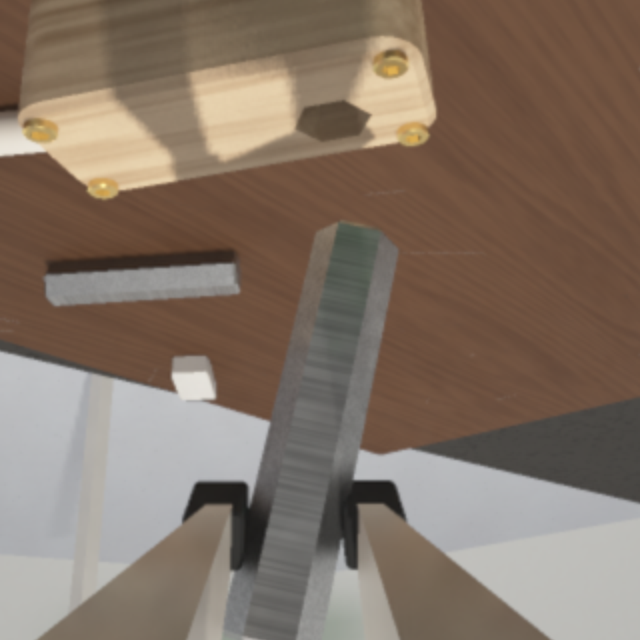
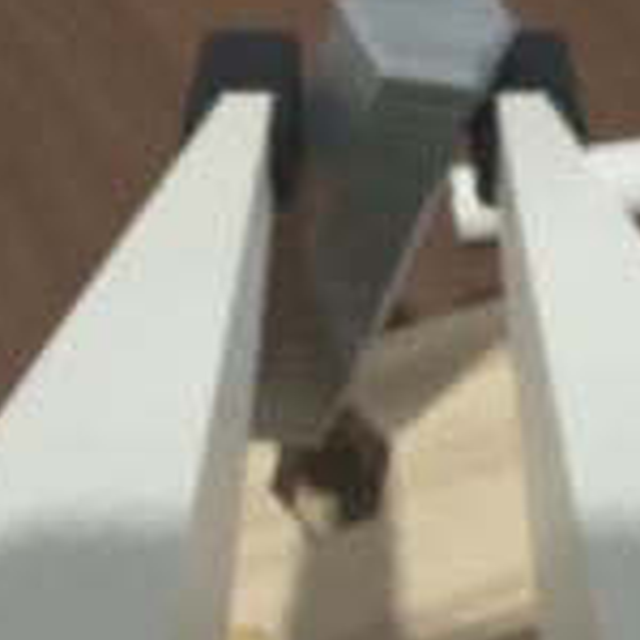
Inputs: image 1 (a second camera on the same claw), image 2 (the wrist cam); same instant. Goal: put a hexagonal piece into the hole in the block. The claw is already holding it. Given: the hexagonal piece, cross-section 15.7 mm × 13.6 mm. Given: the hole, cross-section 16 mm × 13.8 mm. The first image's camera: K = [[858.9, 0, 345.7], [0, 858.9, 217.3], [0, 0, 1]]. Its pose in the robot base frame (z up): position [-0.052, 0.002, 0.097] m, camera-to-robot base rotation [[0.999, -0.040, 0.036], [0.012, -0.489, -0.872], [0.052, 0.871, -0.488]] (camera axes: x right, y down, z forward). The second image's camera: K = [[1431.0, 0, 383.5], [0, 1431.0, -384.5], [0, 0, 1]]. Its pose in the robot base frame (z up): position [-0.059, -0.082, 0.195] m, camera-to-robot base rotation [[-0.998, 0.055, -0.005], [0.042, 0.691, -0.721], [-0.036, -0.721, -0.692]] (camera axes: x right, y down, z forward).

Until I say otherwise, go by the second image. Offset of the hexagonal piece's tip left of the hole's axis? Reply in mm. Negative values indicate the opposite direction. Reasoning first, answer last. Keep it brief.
Leading end at (284, 382), hole at (331, 467)
Gap along the axis ≈ 25.0 mm
Pushed straight in, it lands at (305, 468)
Its miss has a component of 26.1 px left
Scale that way ≈ 8.24 px/mm
Offset = 26.1 / 8.24 = 3.2 mm
Answer: 3.2
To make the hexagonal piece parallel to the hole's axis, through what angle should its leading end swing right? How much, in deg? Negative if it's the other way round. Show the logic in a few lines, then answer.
Leading end at (284, 382)
50 mm back along its center line: (379, 137)
If it were straight, that would be at (229, 149)
The difference has a component of 149.1 px right
At about 11.11 px/mm, that's 149.1 / 11.11 = 13.4 mm
Its back end leans asin(13.4 / 50) = 16° that way, so its leading end points left
Answer: 16
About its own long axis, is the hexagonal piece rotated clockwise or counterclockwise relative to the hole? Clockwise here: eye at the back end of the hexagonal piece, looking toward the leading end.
Clockwise
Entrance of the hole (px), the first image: (332, 121)
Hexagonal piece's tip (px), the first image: (358, 235)
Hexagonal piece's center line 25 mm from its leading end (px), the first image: (330, 364)
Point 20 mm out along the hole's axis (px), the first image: (339, 212)
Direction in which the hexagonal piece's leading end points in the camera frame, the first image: [0.20, -0.89, 0.40]
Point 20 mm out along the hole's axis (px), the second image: (317, 400)
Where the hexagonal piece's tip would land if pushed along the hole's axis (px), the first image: (349, 121)
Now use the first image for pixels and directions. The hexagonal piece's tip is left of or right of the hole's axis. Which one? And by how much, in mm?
3.3 mm right
